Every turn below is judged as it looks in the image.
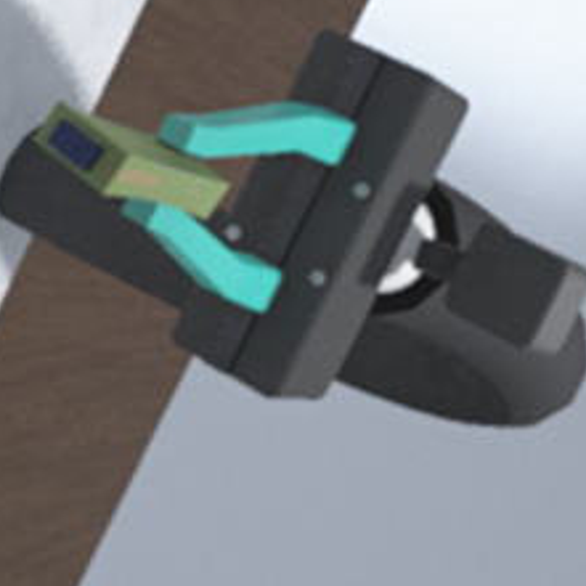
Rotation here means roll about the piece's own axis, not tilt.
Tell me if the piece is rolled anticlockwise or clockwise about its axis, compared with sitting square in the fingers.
Clockwise
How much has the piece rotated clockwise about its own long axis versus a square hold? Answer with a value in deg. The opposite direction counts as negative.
+9
